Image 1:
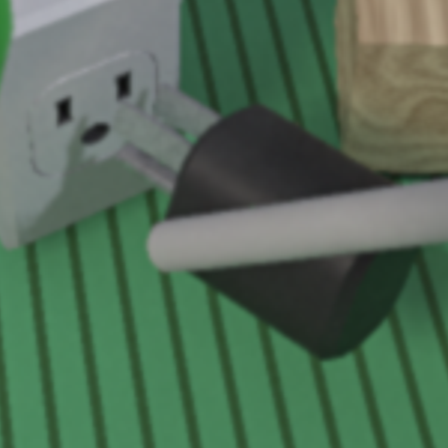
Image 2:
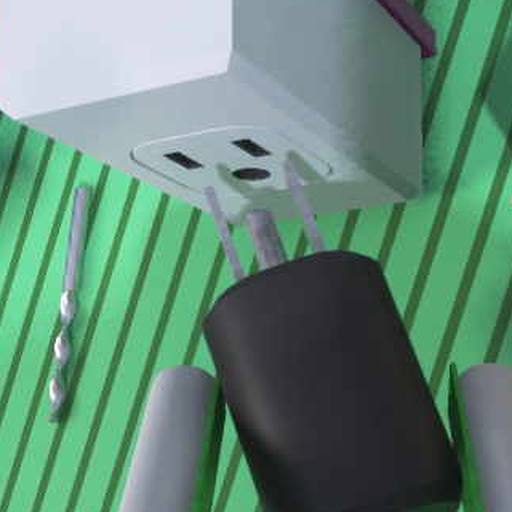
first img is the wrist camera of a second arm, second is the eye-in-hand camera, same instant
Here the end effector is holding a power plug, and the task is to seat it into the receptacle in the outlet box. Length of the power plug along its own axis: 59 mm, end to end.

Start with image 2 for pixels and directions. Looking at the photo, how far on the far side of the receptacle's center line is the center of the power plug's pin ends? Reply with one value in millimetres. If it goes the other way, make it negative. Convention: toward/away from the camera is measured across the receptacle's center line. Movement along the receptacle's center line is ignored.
-3
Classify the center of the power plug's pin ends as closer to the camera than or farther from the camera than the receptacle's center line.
closer
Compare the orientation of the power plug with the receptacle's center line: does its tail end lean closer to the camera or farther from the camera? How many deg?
13° closer
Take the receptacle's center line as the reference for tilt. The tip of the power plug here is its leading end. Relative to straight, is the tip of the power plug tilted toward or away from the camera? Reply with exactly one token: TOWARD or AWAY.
AWAY
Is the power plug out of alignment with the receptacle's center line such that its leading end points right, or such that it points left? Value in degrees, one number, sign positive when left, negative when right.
+18
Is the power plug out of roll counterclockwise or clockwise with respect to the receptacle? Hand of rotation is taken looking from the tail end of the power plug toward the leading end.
clockwise
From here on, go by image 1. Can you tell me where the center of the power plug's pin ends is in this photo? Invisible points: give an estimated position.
(130, 127)
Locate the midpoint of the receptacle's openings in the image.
(94, 115)
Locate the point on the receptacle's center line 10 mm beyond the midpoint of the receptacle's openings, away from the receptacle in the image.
(118, 151)
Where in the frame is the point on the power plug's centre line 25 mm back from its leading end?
(233, 192)
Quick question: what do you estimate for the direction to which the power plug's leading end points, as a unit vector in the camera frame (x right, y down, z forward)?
[-0.79, -0.46, 0.40]
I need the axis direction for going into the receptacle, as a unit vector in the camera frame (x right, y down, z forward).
[-0.50, -0.67, 0.55]
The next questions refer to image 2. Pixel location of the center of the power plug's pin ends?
(252, 198)
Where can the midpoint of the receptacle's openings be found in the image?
(233, 164)
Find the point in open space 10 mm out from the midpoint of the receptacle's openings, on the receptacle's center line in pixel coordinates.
(233, 223)
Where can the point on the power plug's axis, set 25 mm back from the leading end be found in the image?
(303, 335)
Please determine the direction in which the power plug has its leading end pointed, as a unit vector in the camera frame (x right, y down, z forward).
[-0.32, -0.90, 0.29]
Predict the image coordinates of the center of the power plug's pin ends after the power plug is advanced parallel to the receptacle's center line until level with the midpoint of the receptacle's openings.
(252, 157)
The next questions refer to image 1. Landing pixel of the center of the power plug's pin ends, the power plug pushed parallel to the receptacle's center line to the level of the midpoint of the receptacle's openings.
(114, 103)
